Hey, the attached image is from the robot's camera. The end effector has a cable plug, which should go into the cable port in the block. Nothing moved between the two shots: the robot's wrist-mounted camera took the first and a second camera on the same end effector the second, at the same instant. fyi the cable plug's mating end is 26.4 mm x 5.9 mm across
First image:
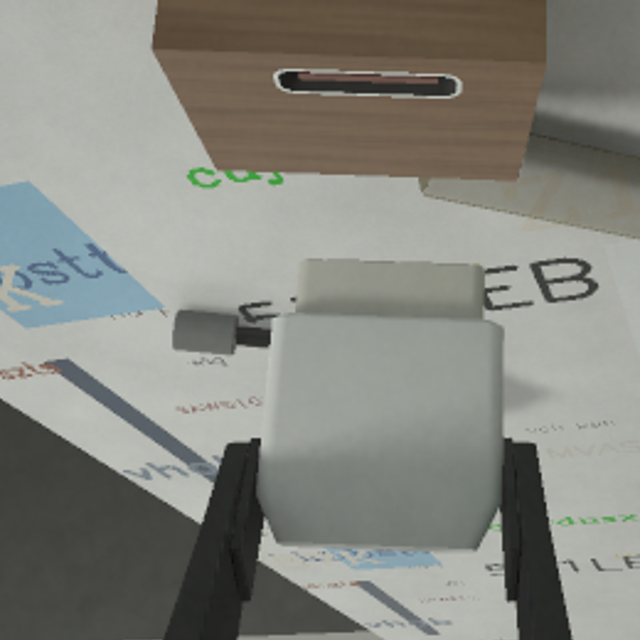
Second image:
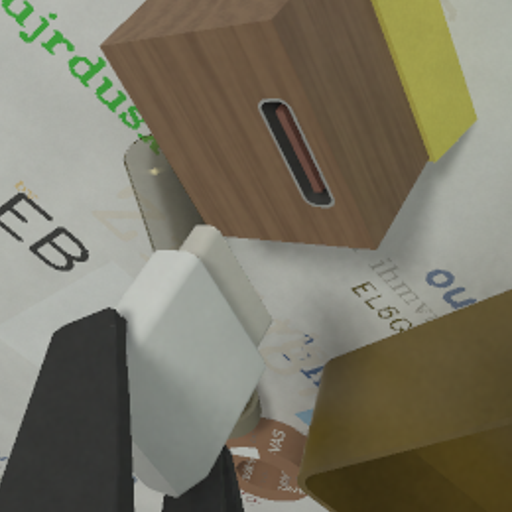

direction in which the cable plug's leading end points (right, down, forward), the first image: [0.03, -0.94, 0.35]
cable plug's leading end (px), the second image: x=235, y=275
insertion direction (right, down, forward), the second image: [0.53, -0.69, 0.50]
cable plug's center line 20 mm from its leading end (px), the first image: x=384, y=406
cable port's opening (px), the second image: x=297, y=155
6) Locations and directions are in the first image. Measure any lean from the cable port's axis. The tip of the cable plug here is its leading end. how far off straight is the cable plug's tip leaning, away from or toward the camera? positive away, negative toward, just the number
+3°
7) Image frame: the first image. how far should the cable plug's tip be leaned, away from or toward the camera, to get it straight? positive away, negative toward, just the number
-3°
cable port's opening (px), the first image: x=368, y=83
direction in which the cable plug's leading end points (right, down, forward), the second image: [0.48, -0.69, 0.54]
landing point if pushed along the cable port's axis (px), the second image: x=304, y=174
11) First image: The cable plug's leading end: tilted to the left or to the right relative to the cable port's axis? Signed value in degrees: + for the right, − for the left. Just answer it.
0
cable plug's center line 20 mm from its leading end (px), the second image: x=182, y=359
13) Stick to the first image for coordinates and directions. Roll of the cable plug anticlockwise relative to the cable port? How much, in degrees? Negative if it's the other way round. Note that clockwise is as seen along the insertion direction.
0
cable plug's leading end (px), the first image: x=392, y=267
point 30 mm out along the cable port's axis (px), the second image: x=222, y=261
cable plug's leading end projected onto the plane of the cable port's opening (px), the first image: x=401, y=86
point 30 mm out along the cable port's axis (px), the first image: x=356, y=273
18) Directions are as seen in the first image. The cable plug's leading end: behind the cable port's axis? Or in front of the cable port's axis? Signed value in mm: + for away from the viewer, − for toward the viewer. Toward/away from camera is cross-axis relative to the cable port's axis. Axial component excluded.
0.1
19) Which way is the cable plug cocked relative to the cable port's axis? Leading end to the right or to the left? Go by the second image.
left
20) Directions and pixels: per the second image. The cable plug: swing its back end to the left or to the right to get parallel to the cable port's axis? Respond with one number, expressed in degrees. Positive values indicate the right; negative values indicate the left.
-2
